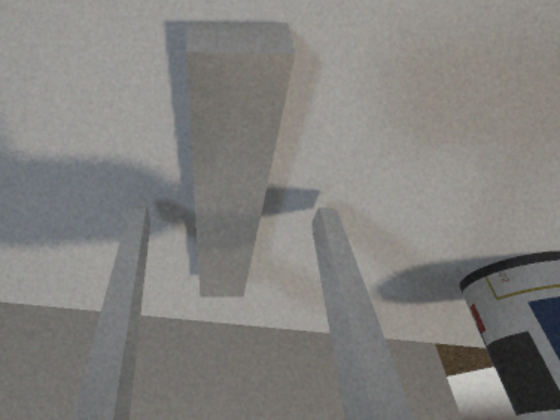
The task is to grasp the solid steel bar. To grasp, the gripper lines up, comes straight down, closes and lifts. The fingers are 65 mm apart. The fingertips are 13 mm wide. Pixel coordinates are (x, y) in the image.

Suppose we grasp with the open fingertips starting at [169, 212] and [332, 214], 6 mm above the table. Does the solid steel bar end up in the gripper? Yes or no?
Yes
